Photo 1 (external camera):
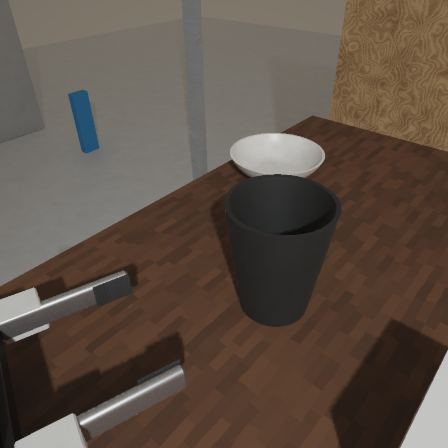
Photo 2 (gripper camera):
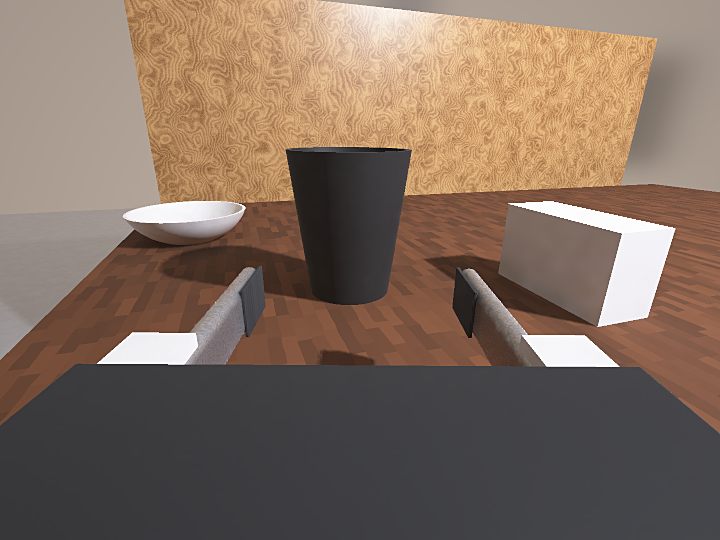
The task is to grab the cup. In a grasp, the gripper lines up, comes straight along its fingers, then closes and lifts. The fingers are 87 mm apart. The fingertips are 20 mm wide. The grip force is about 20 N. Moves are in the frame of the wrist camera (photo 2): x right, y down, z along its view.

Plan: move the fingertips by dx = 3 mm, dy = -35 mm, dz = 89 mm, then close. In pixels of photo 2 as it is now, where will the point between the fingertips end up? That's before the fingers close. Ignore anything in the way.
(363, 231)

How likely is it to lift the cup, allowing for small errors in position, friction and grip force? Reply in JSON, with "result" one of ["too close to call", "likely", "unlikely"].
{"result": "unlikely"}
